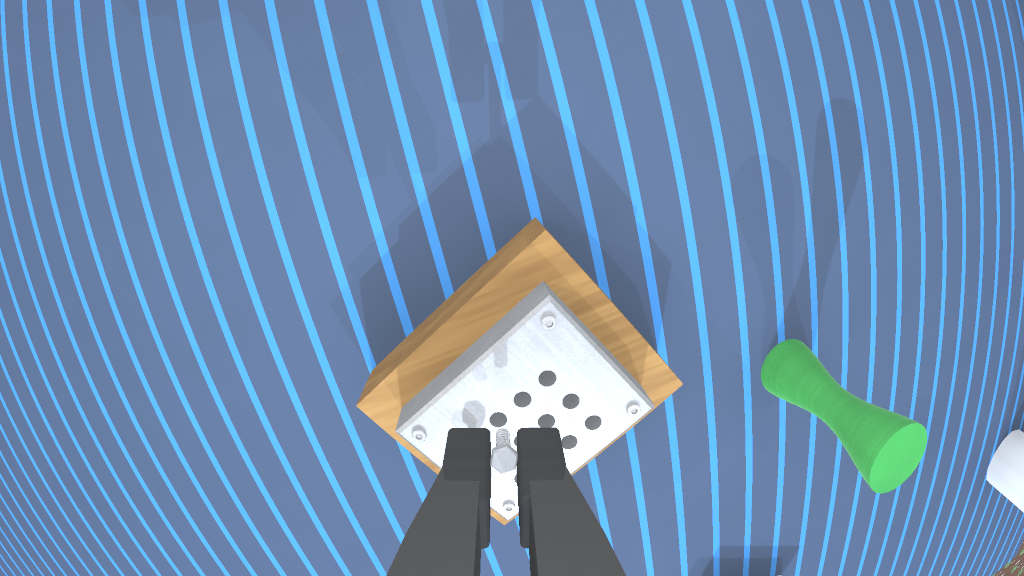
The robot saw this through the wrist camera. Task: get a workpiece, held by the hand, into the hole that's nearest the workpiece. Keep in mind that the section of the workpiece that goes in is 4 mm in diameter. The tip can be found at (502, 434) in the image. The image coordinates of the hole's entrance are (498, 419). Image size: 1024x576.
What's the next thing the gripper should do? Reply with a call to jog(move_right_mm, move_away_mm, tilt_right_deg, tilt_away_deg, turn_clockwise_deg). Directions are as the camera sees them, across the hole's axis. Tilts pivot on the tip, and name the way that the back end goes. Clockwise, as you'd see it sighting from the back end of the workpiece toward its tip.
jog(-1.0, 2.4, 1, 15, 0)
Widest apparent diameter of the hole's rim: 18 px
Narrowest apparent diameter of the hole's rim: 15 px
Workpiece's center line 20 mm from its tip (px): (503, 458)
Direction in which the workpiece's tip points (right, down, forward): [-0.03, -0.01, 1.00]
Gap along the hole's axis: 1.25 cm
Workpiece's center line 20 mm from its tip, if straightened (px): (506, 476)
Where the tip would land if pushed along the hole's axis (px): (500, 412)
